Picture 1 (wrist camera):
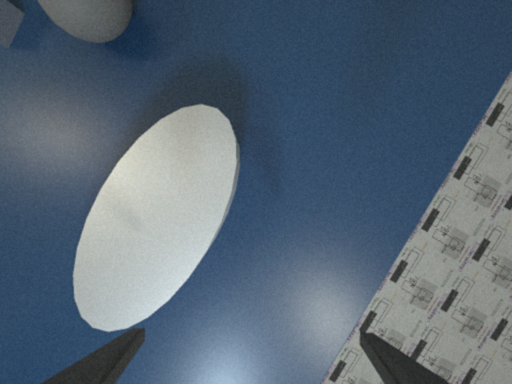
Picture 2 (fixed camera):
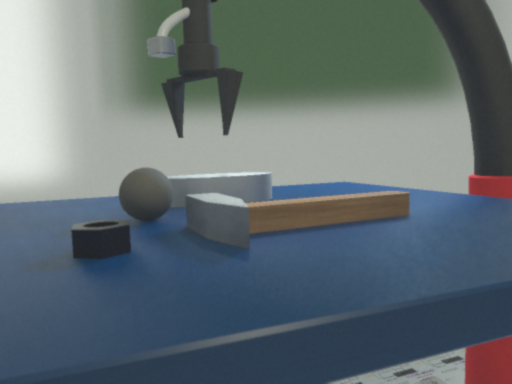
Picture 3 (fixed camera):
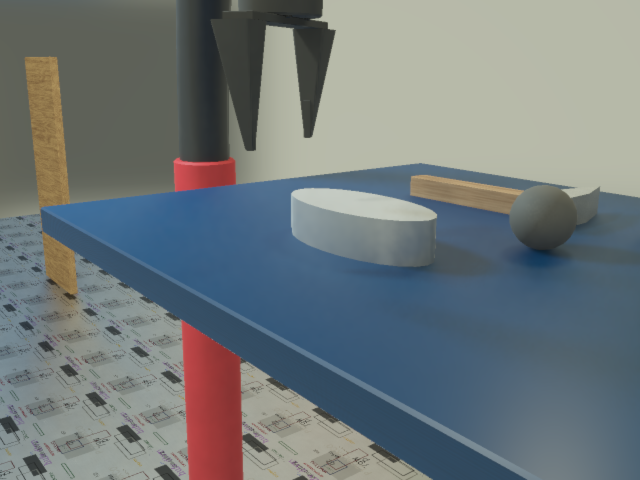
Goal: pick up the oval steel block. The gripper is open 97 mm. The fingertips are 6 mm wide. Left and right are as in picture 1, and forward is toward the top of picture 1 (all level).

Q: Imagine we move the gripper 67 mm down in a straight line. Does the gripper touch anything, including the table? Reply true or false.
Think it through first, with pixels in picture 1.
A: Path of the gripper's tip: [252, 335] to [253, 278]
Height above the table: 94 mm to 27 mm
After 58 mm, a finger hits the oval steel block at [181, 278].
Answer: true
